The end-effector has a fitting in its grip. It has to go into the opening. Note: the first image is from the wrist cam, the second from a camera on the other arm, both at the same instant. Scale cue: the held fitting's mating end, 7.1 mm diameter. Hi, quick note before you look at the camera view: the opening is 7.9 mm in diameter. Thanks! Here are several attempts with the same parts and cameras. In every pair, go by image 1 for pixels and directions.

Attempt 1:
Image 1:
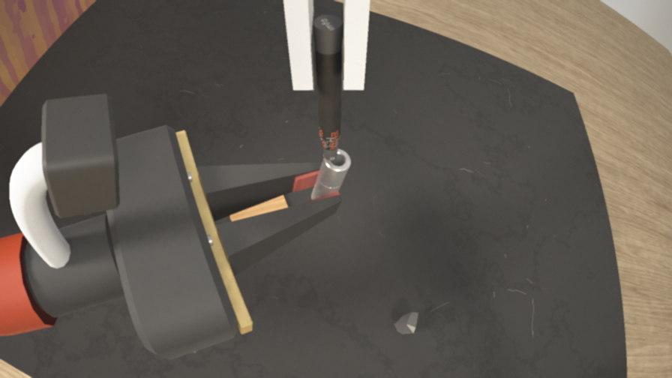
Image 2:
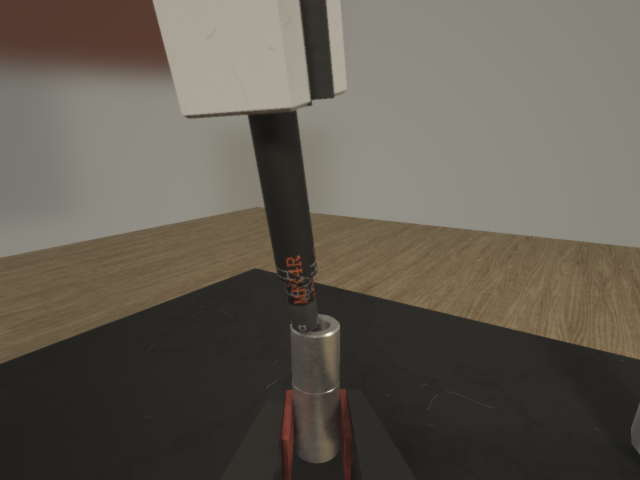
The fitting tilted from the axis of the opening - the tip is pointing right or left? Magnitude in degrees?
12° right
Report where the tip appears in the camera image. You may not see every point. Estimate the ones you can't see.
(330, 154)

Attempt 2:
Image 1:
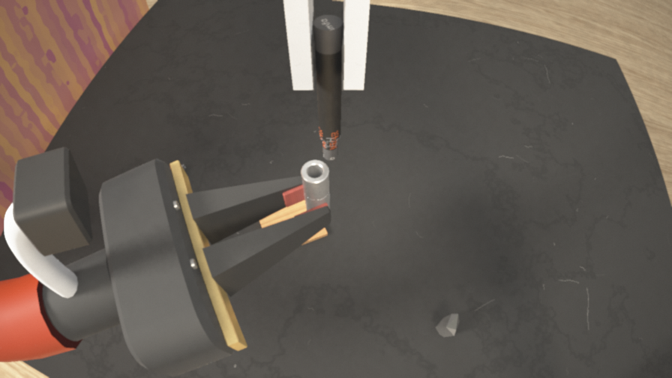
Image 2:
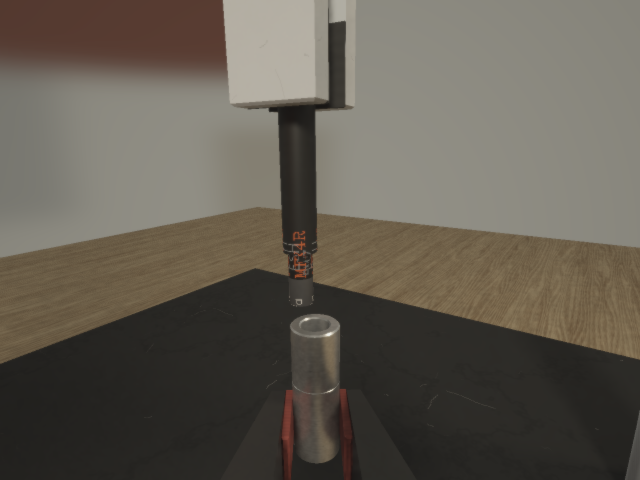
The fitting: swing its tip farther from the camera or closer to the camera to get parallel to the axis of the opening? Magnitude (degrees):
0°
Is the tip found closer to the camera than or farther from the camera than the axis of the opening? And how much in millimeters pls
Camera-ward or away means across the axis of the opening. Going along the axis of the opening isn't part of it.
7.5 mm farther
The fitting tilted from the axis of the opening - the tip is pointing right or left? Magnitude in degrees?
0°
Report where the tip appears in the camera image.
(330, 154)
